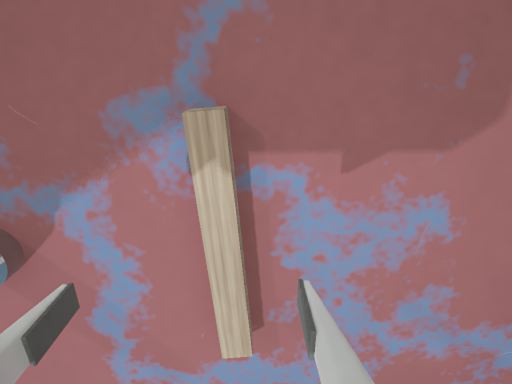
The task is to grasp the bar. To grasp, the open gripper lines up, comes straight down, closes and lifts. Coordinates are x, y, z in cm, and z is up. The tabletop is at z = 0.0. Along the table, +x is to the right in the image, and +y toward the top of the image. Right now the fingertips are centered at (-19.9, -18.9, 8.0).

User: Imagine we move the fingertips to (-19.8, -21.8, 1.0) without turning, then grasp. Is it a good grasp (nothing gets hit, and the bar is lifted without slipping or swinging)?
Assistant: Yes.
